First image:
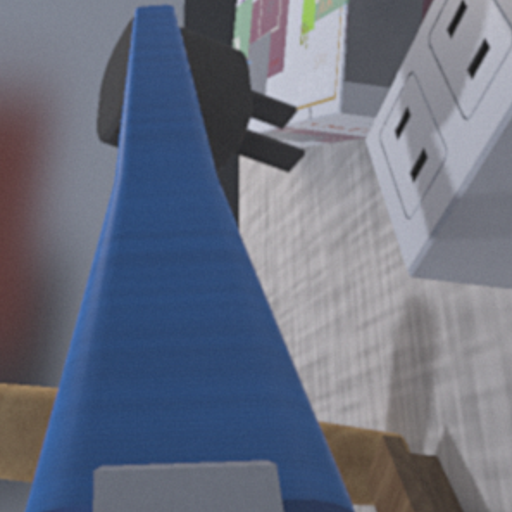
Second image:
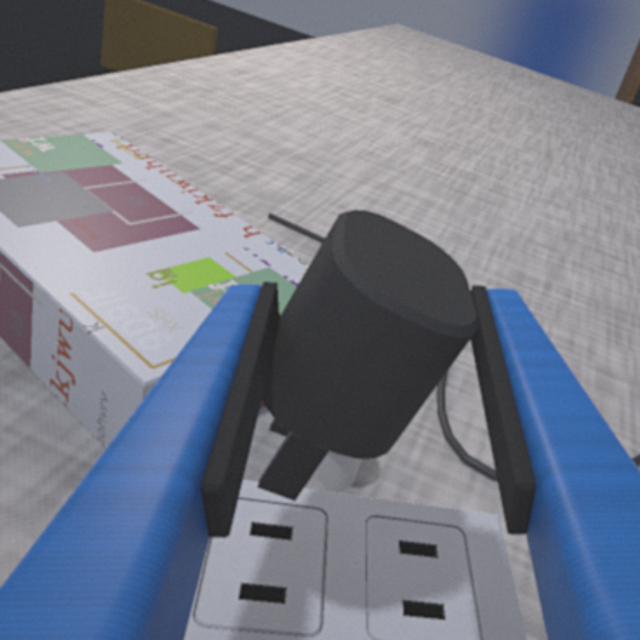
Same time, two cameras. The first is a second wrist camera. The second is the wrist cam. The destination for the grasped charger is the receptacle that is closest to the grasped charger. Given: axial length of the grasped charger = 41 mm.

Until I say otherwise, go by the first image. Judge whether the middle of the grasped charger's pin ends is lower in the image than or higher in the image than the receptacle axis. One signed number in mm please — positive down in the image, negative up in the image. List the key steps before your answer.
Tip at [294, 139], receptacle at [410, 143]
Gap along the axis ≈ 25.2 mm
Pushed straight in, it lands at [407, 154]
Its miss has a component of 11.0 px down in the image
Scale that way ≈ 4.67 px/mm
Offset = 11.0 / 4.67 = 2.4 mm
=> 2.4
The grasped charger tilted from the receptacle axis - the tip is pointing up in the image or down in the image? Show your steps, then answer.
Tip at [294, 139]
30 mm back along its center line: [167, 93]
If it were straight, that would be at [156, 121]
The difference has a component of 29.4 px up in the image
At about 4.84 px/mm, that's 29.4 / 4.84 = 6.1 mm
Its rear end leans asin(6.1 / 30) = 12° that way, so its tip points down in the image
=> down
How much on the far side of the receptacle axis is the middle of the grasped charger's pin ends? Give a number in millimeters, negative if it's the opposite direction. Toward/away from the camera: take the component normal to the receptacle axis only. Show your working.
The first image: tip at [294, 139], receptacle at [410, 143]
The second image: tip at [281, 462], receptacle at [267, 560]
Let g be the gap along the axis, d the offset away from the first image's camera, and s the offset downward in the first image
s ≈ 2.3 mm
In the first image it looks 23.1 mm out along the axis: 0.9 g + 0.43 d = 23.1
In the second image it looks -2.0 mm across the axis (right is positive): -0.75 d - 0.66 s = -2.0
Solving: g = 25.4 mm, d = 0.6 mm
=> 0.6
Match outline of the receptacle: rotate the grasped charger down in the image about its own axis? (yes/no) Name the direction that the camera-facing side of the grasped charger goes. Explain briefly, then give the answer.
Across its tip, its midline runs from [286, 148] to [302, 130]
Matched to the receptacle, that would run from [286, 149] to [302, 130]
So it's rolled about 2° down in the image
=> no
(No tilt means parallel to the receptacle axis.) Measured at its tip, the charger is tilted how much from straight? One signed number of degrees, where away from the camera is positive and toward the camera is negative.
+9°
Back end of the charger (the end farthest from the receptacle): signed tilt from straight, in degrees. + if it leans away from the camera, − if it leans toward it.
-9°
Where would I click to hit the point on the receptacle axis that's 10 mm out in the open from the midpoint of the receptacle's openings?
[365, 137]
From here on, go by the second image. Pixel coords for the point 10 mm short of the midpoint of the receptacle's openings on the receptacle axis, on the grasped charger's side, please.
[277, 522]
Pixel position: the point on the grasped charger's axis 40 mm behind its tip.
[405, 270]
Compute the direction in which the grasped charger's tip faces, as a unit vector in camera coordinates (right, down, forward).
[-0.51, 0.79, 0.34]
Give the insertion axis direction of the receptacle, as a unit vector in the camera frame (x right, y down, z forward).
[-0.28, 0.86, 0.43]
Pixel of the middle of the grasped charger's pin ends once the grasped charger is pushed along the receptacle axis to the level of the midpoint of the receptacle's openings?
[254, 564]
